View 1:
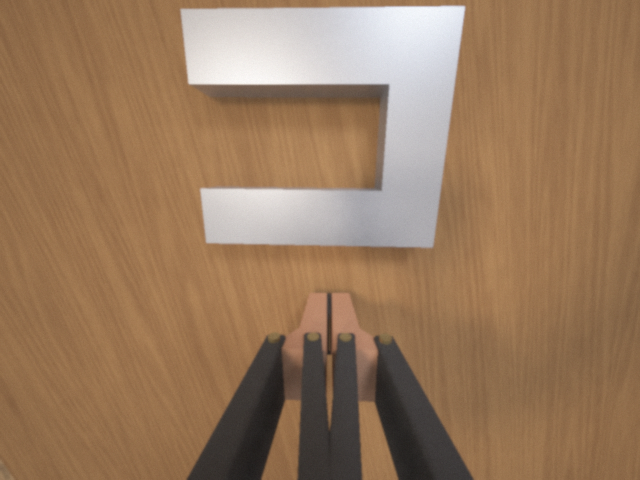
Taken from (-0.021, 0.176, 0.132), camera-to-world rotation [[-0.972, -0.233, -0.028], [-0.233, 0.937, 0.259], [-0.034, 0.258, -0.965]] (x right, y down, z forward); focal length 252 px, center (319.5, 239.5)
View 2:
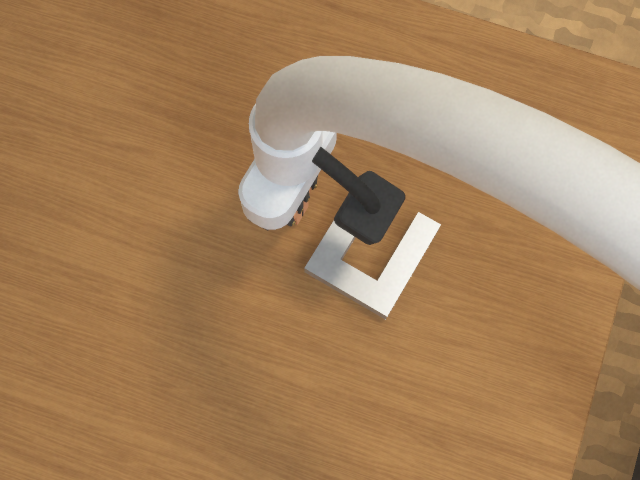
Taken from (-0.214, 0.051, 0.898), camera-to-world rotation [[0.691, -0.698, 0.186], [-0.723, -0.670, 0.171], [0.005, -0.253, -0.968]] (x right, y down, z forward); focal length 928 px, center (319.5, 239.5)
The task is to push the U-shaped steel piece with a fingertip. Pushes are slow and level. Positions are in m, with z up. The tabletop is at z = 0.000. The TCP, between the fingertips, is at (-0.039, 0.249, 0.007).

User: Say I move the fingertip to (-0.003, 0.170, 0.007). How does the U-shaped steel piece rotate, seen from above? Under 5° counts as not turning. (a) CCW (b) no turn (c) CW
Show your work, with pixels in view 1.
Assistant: The push goes from (329, 312) to (296, 149).
In view 1, it goes mostly up.
The center of mass is at (334, 142).
The push's line passes left of the center of mass.
Pushing up, left of the center of mass, turns it clockwise.
Answer: c
